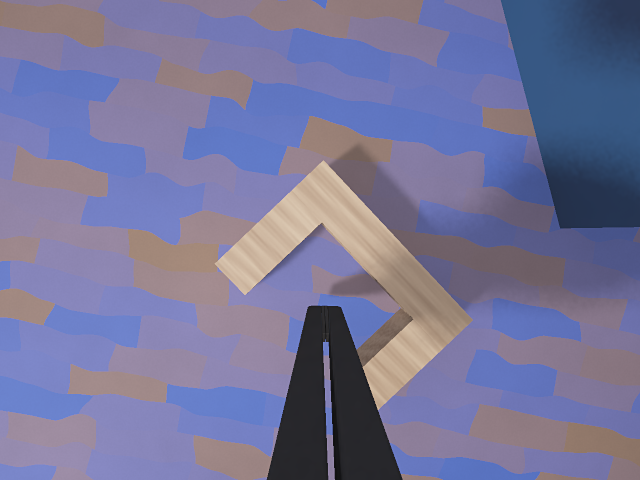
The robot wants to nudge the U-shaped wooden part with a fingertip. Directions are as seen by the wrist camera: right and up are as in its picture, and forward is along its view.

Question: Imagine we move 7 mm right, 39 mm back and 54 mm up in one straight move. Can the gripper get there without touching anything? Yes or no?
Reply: Yes

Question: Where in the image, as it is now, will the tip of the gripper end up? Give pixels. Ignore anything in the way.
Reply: [352, 155]
